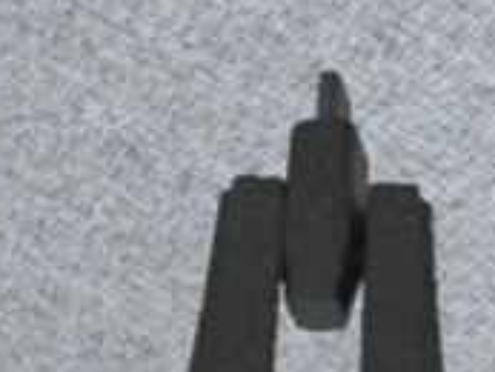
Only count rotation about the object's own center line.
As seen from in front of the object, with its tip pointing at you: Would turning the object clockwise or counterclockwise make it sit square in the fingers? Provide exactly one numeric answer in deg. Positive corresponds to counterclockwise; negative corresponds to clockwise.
13.1
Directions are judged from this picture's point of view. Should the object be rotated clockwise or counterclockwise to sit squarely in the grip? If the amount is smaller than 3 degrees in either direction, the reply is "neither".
clockwise
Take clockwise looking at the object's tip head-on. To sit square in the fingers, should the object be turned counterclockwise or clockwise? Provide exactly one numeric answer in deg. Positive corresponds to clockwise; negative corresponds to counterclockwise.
-13.1
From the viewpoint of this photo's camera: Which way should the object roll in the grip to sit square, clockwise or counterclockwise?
clockwise
